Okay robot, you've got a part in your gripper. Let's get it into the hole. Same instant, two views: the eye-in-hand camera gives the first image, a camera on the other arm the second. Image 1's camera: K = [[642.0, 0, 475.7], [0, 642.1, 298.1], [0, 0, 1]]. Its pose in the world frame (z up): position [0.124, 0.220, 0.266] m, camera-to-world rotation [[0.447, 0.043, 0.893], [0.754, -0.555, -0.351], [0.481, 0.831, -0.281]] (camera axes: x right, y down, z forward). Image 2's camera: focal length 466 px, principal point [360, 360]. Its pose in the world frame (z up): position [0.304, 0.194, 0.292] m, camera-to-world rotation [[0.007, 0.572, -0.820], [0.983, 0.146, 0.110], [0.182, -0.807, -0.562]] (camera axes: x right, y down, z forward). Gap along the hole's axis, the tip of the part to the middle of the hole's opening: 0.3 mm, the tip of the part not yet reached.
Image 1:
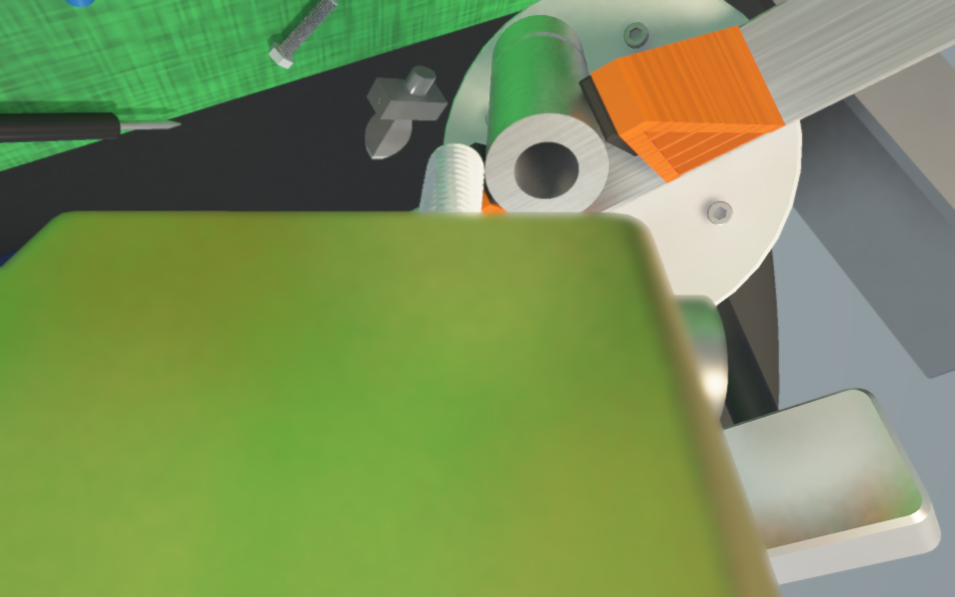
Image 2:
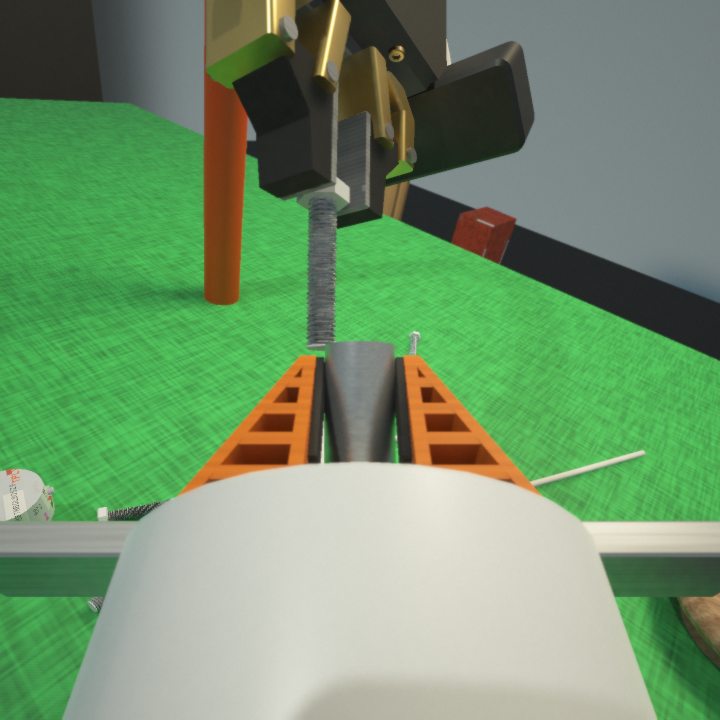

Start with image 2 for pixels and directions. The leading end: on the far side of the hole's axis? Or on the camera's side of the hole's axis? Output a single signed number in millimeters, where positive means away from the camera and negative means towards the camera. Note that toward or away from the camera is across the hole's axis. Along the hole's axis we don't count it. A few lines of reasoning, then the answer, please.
Image 2: leading end at [320, 348], hole at [359, 346]
Image 1: leading end at [456, 167], hole at [546, 171]
Let g be the gap along the axis, d the offset away from image 2's camera, and s the offset to the right in image 2
s ≈ -9.9 mm
In image 2 it looks -0.7 mm out along the axis: 0.99 g - 0.14 d - 0.01 s = -0.7
In image 1 it looks -1.8 mm out along the axis: 0.5 g - 0.76 d - 0.41 s = -1.8
Solving: g = 0.3 mm, d = 7.9 mm
Answer: 7.9

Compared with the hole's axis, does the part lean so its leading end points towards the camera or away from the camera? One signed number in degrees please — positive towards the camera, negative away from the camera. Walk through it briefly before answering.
Leading end at [320, 348]
30 mm back along its center line: [322, 238]
If it were straight, that would be at [321, 238]
The difference has a component of 0.2 px away from the camera
At about 1.39 px/mm, that's 0.2 / 1.39 = 0.1 mm
Its tail end leans asin(0.1 / 30) = 0° that way
Answer: 0
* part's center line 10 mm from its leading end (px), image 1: [450, 206]
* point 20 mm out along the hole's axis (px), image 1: [553, 258]
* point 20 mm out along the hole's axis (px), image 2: [359, 267]
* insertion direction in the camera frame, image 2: [0.00, 0.99, -0.11]
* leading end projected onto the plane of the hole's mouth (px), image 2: [320, 350]
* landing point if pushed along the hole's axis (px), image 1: [456, 166]
